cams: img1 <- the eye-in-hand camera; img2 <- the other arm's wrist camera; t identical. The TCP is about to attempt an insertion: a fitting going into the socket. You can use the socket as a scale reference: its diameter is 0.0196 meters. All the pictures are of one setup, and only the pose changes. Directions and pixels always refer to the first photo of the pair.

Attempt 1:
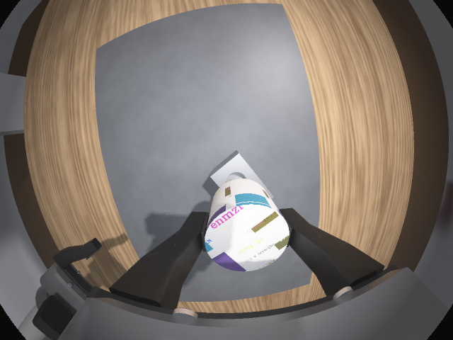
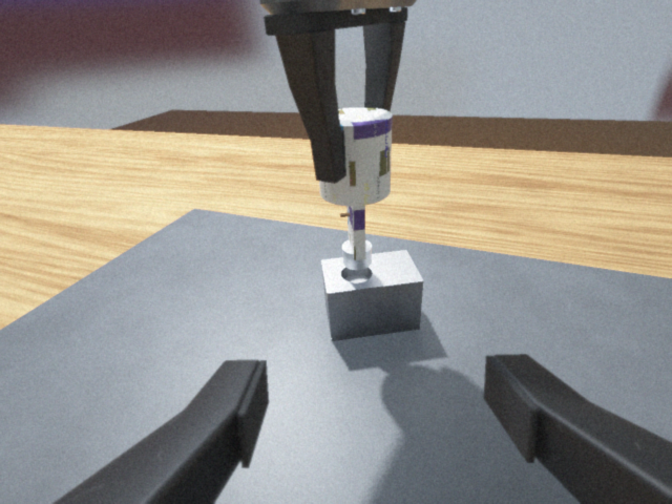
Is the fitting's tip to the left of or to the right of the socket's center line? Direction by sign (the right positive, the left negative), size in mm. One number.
-0.2
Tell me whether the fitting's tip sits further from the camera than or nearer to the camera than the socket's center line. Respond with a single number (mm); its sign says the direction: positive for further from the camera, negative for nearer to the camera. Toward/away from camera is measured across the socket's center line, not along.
0.9
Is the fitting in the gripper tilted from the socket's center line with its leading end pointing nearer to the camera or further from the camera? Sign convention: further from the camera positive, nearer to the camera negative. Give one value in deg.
0
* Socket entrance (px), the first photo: (236, 182)
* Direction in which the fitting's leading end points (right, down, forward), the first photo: [0.00, -0.19, 0.98]

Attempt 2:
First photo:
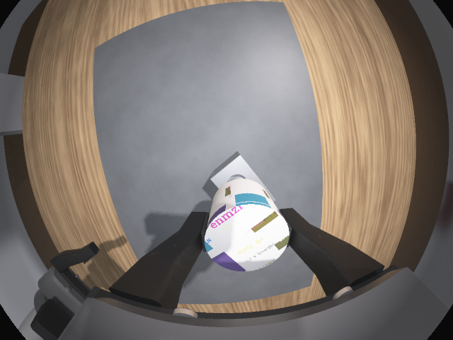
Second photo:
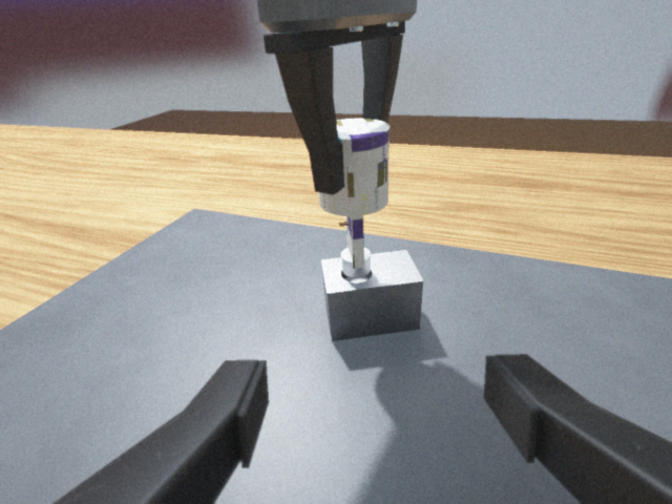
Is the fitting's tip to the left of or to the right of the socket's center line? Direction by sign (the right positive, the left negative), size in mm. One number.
-0.2
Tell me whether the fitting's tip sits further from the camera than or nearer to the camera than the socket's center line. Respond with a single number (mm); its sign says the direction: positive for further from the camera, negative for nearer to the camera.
0.1
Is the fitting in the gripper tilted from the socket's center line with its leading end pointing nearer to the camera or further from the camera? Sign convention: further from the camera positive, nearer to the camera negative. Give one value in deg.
0
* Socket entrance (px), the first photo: (237, 184)
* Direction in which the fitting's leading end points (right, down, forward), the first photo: [0.01, -0.19, 0.98]

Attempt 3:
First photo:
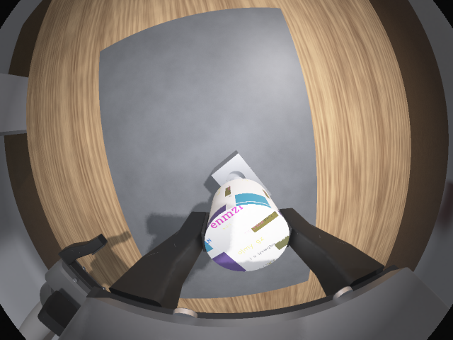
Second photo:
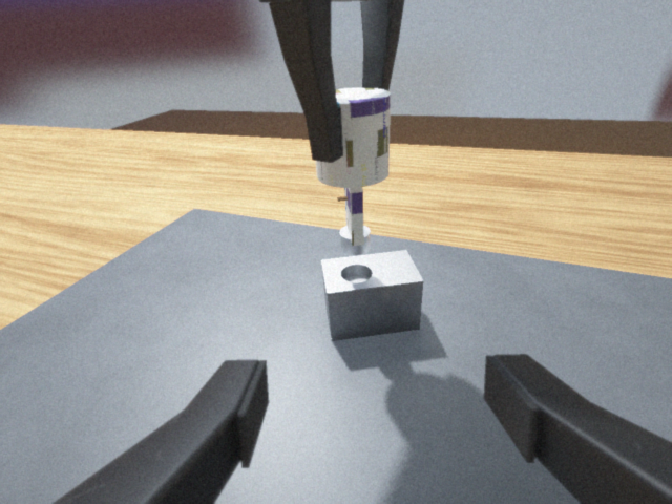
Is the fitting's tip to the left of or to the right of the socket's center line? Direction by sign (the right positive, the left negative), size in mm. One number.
0.0
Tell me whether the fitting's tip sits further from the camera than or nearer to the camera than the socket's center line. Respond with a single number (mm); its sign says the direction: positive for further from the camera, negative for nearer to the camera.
0.0
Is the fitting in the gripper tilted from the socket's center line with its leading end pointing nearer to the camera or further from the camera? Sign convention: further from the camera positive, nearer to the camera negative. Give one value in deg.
0
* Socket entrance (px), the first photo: (235, 180)
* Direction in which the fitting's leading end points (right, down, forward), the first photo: [0.00, -0.19, 0.98]

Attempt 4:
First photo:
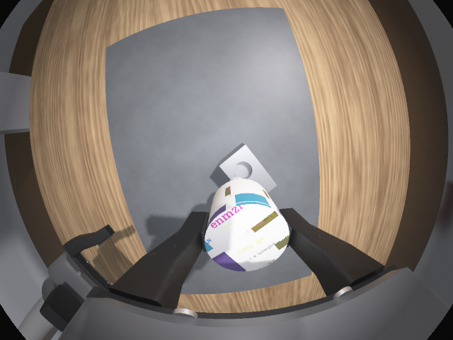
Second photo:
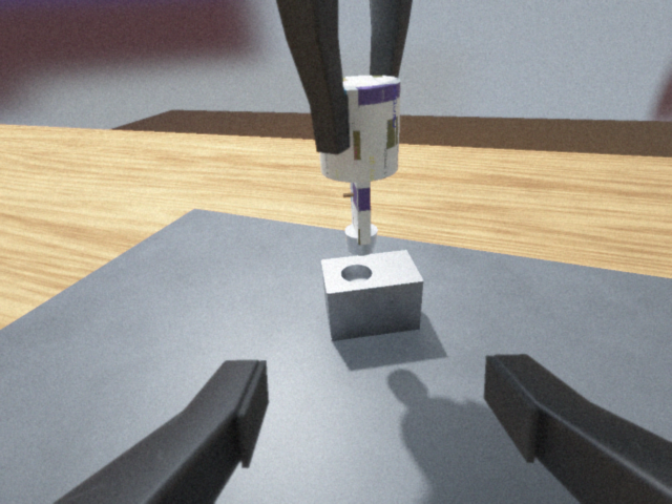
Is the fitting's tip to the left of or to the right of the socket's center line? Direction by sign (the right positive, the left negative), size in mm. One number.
-7.6
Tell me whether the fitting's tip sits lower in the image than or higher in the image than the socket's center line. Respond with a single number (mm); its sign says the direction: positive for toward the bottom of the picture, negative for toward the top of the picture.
8.5
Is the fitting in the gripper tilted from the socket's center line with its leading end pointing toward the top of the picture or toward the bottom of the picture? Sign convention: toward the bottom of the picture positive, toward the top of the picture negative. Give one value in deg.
0
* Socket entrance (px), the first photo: (243, 170)
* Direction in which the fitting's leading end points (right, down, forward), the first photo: [0.00, -0.18, 0.98]
